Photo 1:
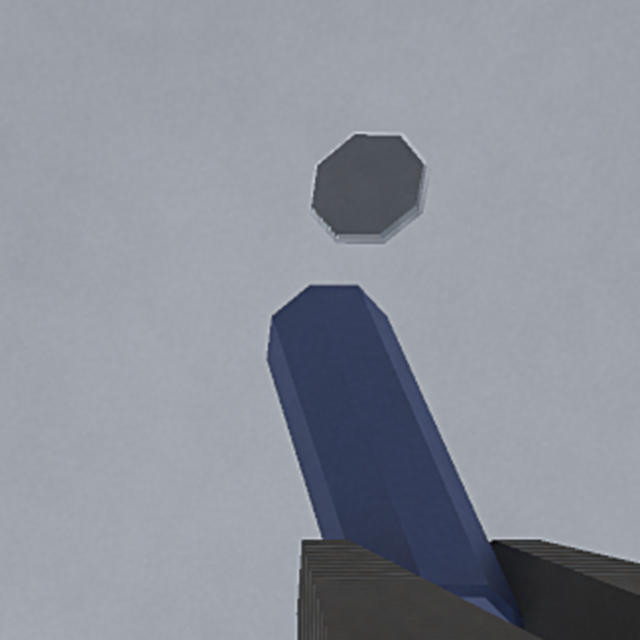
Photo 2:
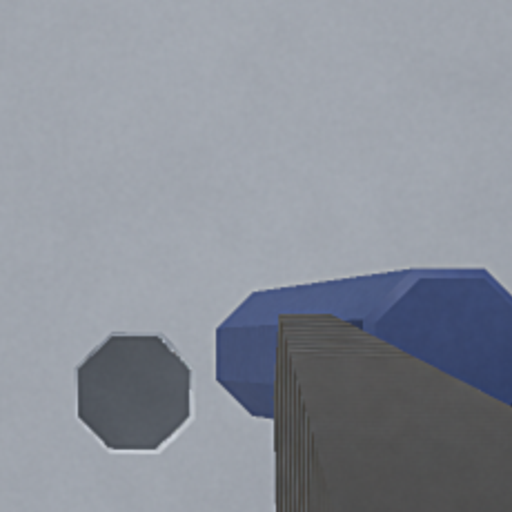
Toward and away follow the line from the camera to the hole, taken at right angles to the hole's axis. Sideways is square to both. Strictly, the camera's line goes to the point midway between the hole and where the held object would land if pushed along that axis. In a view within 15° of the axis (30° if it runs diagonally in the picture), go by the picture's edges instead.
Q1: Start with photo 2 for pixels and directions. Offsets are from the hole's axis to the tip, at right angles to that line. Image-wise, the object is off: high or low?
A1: High
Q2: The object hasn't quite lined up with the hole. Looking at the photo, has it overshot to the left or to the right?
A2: It has overshot to the right.
